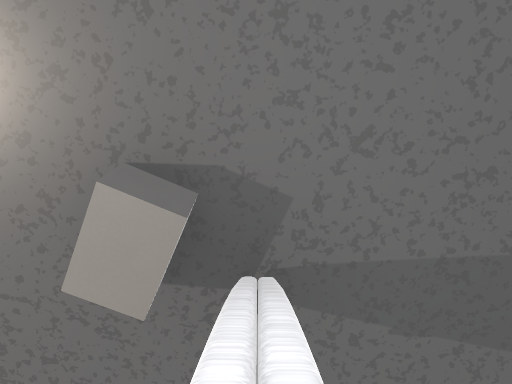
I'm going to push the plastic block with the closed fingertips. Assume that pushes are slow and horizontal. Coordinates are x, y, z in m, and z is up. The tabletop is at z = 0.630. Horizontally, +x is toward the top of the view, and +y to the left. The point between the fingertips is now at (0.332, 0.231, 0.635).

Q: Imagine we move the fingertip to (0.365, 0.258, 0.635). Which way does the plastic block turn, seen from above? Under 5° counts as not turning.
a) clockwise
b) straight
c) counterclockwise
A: c
